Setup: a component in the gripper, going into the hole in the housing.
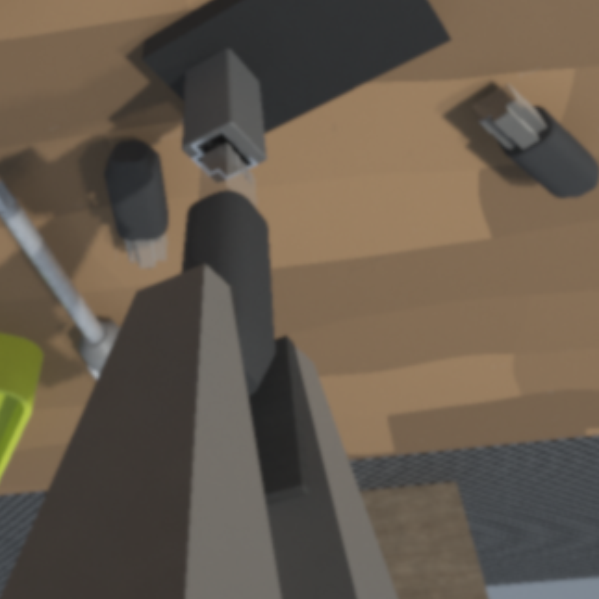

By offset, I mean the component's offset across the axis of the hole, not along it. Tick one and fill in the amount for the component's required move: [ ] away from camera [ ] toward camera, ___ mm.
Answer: Toward camera, 2 mm

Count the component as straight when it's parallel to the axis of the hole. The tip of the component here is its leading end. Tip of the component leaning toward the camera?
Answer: No

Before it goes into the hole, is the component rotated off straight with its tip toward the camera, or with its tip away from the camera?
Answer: It's rotated with its tip away from the camera.

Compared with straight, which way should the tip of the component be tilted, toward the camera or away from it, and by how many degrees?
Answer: Toward the camera, 6°

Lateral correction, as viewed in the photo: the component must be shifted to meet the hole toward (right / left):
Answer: Left

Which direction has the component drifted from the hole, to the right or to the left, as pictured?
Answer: It has drifted to the right.

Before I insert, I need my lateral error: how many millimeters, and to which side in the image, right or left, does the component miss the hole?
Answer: 1 mm, right

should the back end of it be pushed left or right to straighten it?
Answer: right
